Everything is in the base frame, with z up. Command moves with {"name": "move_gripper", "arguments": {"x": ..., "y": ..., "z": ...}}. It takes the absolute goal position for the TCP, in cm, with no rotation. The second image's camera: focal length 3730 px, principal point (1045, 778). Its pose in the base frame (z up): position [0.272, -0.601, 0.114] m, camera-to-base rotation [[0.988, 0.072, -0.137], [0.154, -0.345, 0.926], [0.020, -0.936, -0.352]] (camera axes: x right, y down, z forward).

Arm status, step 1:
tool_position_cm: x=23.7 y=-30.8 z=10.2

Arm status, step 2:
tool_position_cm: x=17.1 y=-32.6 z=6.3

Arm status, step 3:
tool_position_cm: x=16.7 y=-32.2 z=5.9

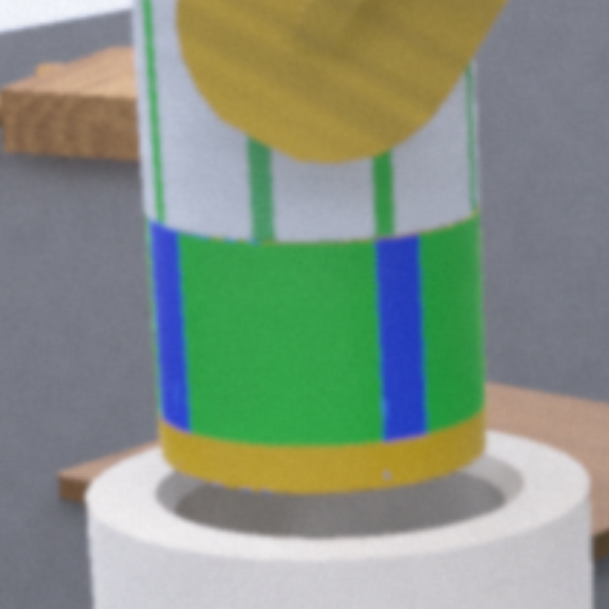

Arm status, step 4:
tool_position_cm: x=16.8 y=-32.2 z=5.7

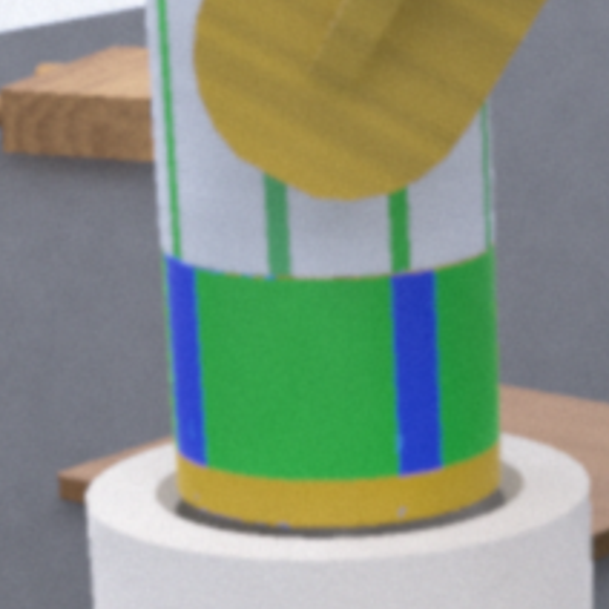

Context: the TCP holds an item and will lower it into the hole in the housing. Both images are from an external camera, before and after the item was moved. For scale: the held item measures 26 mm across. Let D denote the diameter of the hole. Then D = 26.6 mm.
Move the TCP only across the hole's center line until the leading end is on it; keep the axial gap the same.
{"name": "move_gripper", "arguments": {"x": 16.8, "y": -32.2, "z": 5.7}}
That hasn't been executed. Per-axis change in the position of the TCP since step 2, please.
x=-0.3 y=0.4 z=-0.6
